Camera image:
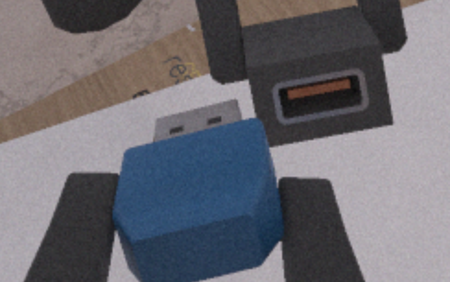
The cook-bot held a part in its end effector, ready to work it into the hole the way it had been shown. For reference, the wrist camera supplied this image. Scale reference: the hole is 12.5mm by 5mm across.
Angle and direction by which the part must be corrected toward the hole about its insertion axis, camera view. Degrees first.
4° clockwise
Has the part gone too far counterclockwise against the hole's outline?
Yes
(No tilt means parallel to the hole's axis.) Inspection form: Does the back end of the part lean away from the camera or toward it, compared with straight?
The back end leans 3° away from the camera.
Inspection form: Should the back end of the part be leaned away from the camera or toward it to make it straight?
The back end should be leaned 3° toward the camera.
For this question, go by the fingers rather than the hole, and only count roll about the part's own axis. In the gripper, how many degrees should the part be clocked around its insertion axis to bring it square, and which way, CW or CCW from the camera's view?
16° CW
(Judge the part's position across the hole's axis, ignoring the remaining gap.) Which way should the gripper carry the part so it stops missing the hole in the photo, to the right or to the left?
It should carry it to the right.
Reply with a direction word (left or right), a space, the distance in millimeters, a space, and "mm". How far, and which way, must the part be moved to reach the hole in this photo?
right 18 mm
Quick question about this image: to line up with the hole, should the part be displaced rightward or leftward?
It should be displaced rightward.
